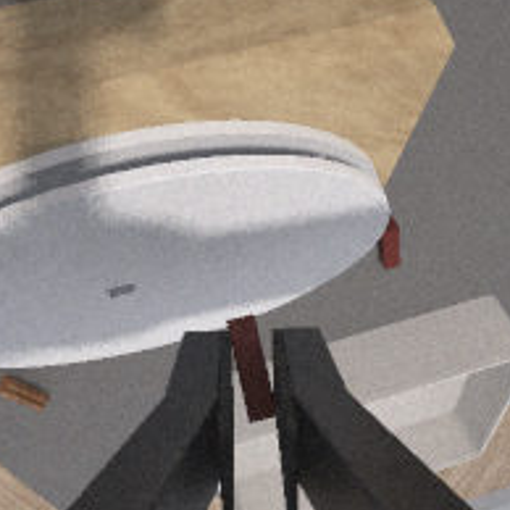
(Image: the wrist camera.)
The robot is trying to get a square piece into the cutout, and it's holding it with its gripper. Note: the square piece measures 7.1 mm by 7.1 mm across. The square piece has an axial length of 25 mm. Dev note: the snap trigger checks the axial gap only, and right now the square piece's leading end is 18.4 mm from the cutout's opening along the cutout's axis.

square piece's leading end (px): (240, 319)
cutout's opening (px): (121, 290)
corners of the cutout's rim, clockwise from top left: (104, 290), (133, 282), (138, 290), (110, 298)
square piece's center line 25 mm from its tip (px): (263, 418)
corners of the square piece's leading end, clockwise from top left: (226, 320), (254, 313), (253, 318), (226, 324)
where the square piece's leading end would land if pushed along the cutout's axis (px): (221, 254)
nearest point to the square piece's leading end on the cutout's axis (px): (135, 355)
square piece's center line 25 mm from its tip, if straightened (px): (267, 416)
